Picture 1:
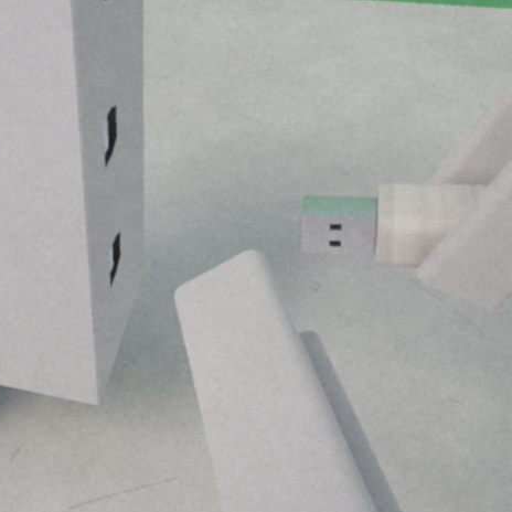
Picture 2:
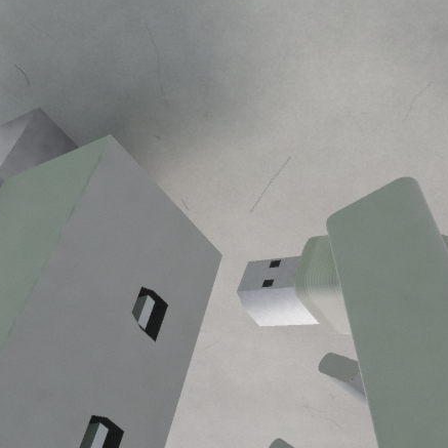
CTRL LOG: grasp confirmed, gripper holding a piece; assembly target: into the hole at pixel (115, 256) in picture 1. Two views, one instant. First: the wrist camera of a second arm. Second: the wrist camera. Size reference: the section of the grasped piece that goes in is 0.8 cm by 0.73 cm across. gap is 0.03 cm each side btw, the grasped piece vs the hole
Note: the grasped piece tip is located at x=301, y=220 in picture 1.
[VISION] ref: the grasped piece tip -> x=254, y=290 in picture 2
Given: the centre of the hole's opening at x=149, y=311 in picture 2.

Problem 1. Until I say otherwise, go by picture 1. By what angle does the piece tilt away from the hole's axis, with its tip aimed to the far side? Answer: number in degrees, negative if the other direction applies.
6

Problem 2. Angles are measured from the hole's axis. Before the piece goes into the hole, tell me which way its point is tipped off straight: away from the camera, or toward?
Away

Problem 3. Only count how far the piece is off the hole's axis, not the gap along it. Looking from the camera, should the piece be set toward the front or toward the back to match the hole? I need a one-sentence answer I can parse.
It should be set toward the front.

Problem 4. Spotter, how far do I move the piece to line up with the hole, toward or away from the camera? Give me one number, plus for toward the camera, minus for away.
+0.7 mm

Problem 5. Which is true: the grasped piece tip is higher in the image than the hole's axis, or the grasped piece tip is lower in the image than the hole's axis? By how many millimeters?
11.0 mm higher

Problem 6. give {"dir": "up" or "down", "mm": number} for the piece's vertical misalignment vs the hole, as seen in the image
{"dir": "up", "mm": 11.0}
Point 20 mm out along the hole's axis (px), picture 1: x=224, y=273
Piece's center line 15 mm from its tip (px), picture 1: x=396, y=224
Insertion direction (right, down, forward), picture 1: [-0.95, -0.13, 0.27]
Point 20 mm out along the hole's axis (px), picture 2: x=233, y=291
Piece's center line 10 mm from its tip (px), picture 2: x=308, y=286
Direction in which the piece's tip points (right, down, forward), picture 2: [-0.76, 0.18, 0.62]
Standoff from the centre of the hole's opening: 31.6 mm
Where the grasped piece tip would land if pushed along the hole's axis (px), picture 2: x=109, y=323
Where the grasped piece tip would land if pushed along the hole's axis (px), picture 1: x=124, y=198
